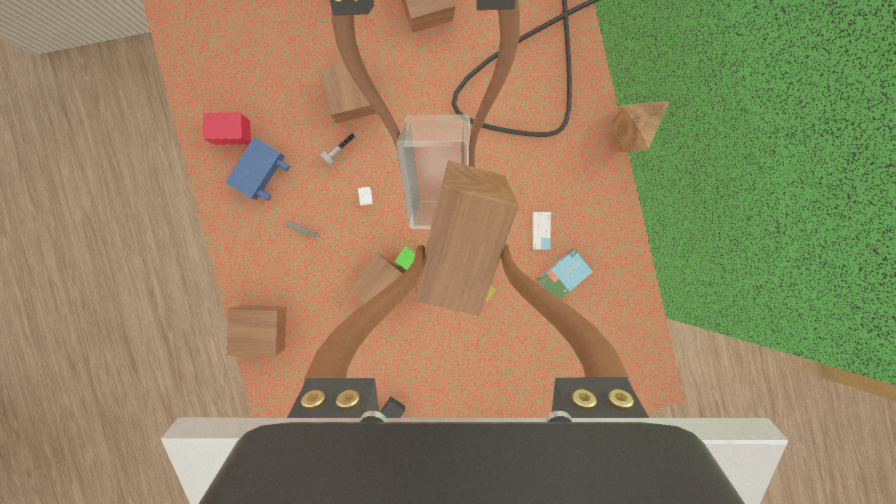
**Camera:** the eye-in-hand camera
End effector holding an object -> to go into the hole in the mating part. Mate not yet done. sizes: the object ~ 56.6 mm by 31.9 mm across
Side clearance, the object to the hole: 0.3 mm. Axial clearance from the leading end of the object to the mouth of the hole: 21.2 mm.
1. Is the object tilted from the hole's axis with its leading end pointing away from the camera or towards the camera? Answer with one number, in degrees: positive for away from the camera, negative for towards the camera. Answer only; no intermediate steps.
20
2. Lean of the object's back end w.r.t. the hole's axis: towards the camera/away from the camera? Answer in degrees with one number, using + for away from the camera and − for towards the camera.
-20
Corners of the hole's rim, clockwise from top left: (402, 146), (461, 146), (463, 226), (414, 225)
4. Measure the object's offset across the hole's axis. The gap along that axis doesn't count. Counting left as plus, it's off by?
-17.8 mm
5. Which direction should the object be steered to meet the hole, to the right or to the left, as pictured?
It should be steered to the left.
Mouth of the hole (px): (435, 189)
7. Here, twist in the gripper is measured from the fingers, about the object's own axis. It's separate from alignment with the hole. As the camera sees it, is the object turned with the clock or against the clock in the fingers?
with
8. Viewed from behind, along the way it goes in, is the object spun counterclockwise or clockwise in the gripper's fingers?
clockwise
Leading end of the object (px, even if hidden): (462, 215)
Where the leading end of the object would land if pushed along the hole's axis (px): (464, 193)
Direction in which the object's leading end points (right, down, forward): [0.03, -0.40, 0.91]
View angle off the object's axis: 19°
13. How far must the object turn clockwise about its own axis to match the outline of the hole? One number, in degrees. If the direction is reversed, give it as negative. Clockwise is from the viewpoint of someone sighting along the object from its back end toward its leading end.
-16
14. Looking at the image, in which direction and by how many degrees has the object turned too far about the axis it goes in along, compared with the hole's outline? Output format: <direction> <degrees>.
clockwise 16
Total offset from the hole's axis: 17.9 mm
